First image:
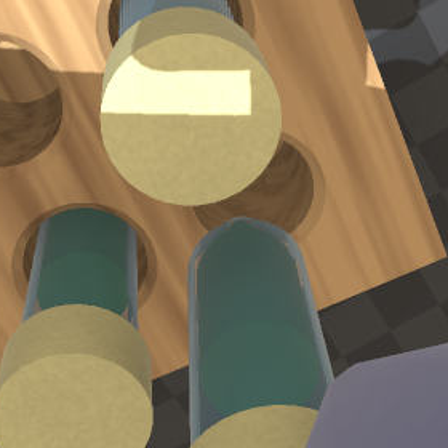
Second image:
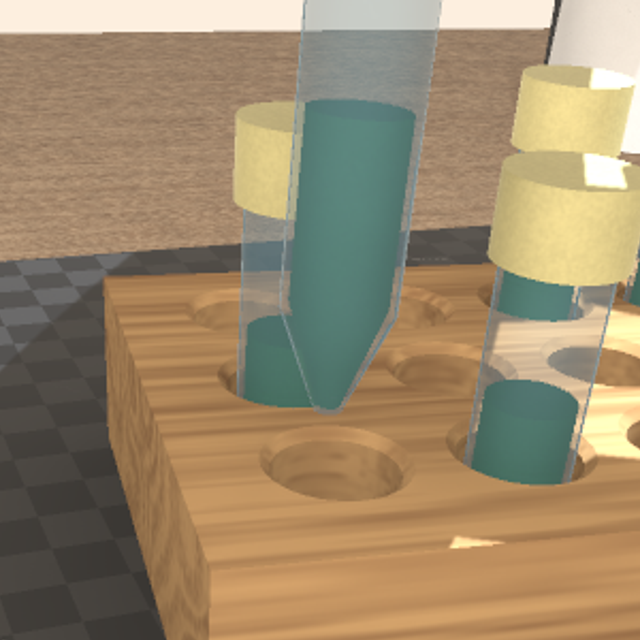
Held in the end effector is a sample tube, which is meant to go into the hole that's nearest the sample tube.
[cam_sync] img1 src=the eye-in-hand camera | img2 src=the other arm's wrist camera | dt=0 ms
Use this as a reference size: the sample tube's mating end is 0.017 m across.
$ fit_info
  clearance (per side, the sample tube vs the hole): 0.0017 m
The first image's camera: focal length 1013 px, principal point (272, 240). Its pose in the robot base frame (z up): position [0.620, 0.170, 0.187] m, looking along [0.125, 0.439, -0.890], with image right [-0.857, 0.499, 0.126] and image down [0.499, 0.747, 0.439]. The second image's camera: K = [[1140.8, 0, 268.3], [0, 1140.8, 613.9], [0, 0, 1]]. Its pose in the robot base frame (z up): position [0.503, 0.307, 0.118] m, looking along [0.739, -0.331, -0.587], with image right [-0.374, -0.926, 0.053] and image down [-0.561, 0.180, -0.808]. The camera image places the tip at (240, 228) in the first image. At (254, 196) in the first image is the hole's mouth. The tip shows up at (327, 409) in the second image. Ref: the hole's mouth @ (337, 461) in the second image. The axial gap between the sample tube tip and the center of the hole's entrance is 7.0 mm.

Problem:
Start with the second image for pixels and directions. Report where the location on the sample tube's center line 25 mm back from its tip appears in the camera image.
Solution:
(345, 241)
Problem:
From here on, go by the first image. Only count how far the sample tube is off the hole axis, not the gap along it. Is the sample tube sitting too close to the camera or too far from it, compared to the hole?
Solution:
Too far
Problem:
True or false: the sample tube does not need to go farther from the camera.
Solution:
True
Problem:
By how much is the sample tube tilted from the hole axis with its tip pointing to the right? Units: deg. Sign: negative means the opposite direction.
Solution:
2
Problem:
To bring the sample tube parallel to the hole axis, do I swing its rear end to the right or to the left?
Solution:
Right
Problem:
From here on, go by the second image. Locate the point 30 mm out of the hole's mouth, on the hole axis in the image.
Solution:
(356, 265)
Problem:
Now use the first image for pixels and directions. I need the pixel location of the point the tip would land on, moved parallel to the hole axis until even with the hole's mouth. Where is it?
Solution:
(236, 210)
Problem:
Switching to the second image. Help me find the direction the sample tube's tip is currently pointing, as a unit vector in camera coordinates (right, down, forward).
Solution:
[-0.07, 0.83, 0.55]
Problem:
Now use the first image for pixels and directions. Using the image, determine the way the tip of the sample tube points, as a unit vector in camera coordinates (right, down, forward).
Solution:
[-0.08, -0.43, 0.90]
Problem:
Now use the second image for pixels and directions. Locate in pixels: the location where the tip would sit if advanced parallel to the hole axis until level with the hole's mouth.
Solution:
(323, 450)
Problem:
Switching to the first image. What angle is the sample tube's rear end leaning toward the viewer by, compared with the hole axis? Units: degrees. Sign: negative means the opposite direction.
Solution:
1
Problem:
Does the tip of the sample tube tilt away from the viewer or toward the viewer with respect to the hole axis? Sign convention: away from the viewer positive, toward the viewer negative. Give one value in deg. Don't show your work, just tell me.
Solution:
1
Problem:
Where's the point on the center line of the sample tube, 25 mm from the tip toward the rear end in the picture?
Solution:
(250, 305)
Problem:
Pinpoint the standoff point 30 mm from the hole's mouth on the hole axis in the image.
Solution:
(278, 284)
